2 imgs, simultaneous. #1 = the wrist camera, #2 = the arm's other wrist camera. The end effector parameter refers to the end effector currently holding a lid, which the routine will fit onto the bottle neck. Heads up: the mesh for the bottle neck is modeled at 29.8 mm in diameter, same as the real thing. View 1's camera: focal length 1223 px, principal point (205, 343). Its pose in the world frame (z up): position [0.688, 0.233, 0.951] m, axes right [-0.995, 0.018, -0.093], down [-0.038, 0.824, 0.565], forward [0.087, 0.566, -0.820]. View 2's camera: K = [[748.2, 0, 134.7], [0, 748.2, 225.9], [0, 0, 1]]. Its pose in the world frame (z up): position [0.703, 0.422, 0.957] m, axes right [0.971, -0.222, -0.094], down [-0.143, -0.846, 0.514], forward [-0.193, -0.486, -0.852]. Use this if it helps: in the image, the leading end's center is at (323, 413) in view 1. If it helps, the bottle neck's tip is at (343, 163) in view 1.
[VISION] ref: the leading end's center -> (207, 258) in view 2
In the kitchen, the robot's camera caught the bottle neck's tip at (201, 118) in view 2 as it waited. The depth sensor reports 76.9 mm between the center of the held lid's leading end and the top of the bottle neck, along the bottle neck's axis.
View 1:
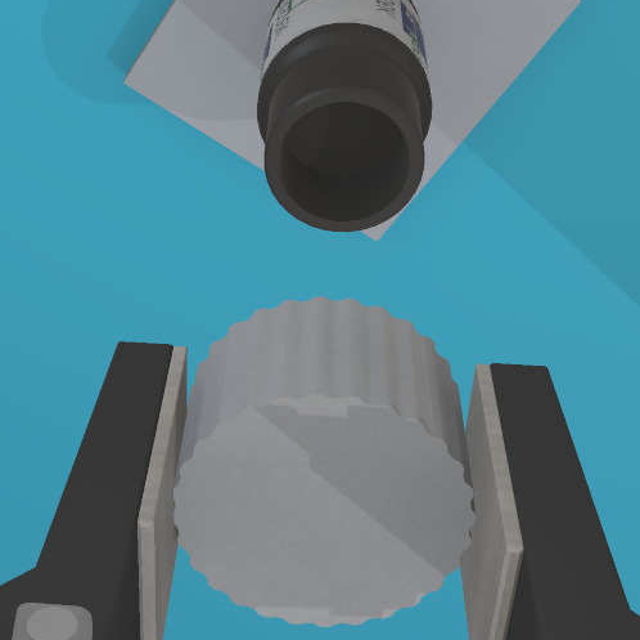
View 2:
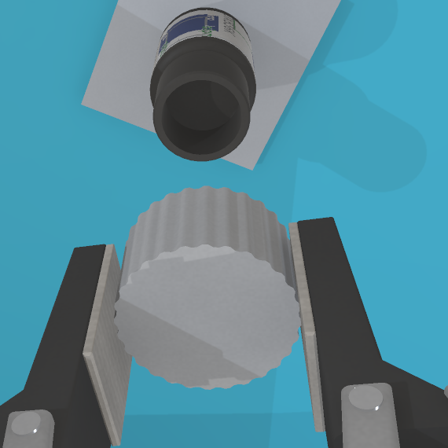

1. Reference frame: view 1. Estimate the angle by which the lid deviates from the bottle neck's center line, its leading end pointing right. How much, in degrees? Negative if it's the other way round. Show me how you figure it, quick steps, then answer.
Leading end at (323, 413)
20 mm back along its center line: (321, 510)
If it were straight, that would be at (320, 514)
The difference has a component of 0.7 px right
At about 8.33 px/mm, that's 0.7 / 8.33 = 0.1 mm
Its rear end leans asin(0.1 / 20) = 0° that way
Answer: 0
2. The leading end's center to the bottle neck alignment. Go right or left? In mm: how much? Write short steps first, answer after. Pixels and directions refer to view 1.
Leading end at (323, 413), bottle neck at (343, 163)
Gap along the axis ≈ 76.9 mm
Pushed straight on, it lands at (329, 159)
Its miss has a component of 14.4 px left
Scale that way ≈ 5.42 px/mm
Offset = 14.4 / 5.42 = 2.7 mm
Answer: right, 2.7 mm
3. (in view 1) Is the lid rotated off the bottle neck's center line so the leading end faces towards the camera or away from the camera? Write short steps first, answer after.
Leading end at (323, 413)
20 mm back along its center line: (321, 510)
If it were straight, that would be at (320, 514)
The difference has a component of 3.7 px towards the camera
At about 6.21 px/mm, that's 3.7 / 6.21 = 0.6 mm
Its rear end leans asin(0.6 / 20) = 2° that way, so its leading end points away from the camera
Answer: away
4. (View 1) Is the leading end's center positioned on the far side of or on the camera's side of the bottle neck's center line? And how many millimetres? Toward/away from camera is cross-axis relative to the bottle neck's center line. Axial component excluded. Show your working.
View 1: leading end at (323, 413), bottle neck at (343, 163)
View 2: leading end at (207, 258), bottle neck at (201, 118)
Let g be the gap along the axis, d the offset away from view 1's camera, and s the offset to the right in view 1
s ≈ -2.7 mm
In view 1 it looks 33.0 mm out along the axis: 0.44 g + 0.9 d + 0.01 s = 33.0
In view 2 it looks 30.0 mm out along the axis: 0.39 g - 0.89 d + 0.23 s = 30.0
Solving: g = 76.7 mm, d = -0.8 mm
Answer: camera's side, 0.8 mm
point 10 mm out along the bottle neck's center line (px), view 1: (343, 188)
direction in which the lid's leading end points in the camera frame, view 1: [0.09, -0.54, 0.84]
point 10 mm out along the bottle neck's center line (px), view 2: (200, 131)
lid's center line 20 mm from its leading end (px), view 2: (206, 317)
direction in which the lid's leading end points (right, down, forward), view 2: [0.09, -0.54, 0.84]
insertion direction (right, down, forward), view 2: [0.09, -0.51, 0.85]
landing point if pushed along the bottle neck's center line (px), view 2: (210, 119)
